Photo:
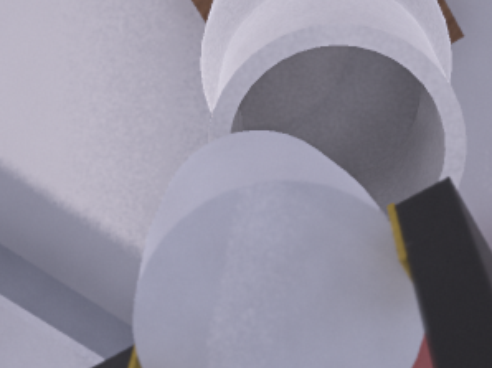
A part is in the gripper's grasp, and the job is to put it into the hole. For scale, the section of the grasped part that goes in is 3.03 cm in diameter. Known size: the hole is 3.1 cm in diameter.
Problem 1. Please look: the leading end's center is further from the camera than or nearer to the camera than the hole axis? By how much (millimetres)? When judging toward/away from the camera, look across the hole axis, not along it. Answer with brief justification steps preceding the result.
Leading end at (256, 223), hole at (336, 151)
Gap along the axis ≈ 12.0 mm
Pushed straight in, it lands at (258, 192)
Its miss has a component of 38.5 px further from the camera
Scale that way ≈ 6.56 px/mm
Offset = 38.5 / 6.56 = 5.9 mm
Final answer: 5.9 mm further
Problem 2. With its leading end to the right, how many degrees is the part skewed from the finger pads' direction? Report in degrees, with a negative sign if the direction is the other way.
-7
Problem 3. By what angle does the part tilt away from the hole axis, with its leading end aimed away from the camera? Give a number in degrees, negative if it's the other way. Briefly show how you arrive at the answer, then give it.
Leading end at (256, 223)
30 mm back along its center line: (279, 313)
If it were straight, that would be at (249, 326)
The difference has a component of 10.7 px nearer to the camera
At about 8.08 px/mm, that's 10.7 / 8.08 = 1.3 mm
Its rear end leans asin(1.3 / 30) = 2° that way, so its leading end points further from the camera
Final answer: 2
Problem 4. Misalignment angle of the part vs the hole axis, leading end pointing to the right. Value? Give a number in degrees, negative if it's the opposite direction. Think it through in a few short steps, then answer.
Leading end at (256, 223)
30 mm back along its center line: (279, 313)
If it were straight, that would be at (249, 326)
The difference has a component of 30.3 px to the right
At about 9.04 px/mm, that's 30.3 / 9.04 = 3.4 mm
Its rear end leans asin(3.4 / 30) = 7° that way, so its leading end points to the left
Final answer: -7
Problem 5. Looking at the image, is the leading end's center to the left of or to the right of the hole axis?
left
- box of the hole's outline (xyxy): [229, 45, 444, 250]
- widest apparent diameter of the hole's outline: 217 px
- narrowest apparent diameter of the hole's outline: 204 px
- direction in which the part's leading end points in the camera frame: [-0.11, -0.34, 0.93]
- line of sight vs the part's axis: 20 degrees
